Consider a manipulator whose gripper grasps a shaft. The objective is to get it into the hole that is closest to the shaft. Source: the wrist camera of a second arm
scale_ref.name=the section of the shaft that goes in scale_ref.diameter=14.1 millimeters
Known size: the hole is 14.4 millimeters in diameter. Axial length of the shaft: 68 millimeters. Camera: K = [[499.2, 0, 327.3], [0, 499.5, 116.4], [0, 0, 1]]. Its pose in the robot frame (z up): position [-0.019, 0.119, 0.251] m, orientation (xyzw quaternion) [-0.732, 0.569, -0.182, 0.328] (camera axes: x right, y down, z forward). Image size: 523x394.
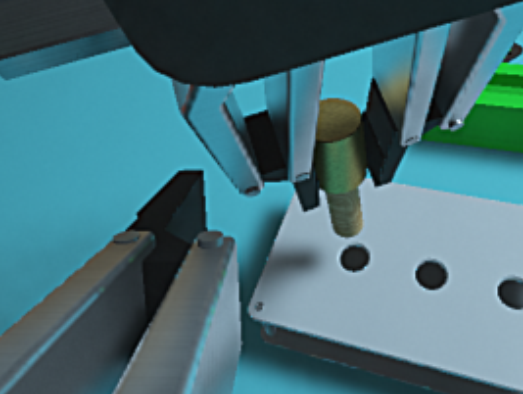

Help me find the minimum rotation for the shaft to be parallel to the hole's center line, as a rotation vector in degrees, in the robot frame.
[2, -2, 0]
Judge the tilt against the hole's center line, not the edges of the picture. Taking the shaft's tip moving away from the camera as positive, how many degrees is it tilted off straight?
-3°
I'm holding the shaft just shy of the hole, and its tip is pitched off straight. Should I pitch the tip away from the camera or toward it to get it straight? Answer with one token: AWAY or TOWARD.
AWAY
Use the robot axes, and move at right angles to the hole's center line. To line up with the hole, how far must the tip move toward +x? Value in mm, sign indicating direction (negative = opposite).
-2.6
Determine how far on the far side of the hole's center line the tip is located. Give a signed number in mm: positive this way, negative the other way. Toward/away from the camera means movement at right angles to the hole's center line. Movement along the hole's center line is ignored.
+3.0
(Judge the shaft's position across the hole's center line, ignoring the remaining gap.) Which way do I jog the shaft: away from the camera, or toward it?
toward
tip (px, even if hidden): (348, 226)
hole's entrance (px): (353, 257)
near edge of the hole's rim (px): (355, 271)
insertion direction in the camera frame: [0.11, 0.69, 0.72]
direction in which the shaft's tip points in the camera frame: [0.12, 0.72, 0.68]
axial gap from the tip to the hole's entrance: 22.9 mm
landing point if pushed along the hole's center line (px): (351, 251)
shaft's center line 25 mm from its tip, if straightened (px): (343, 194)
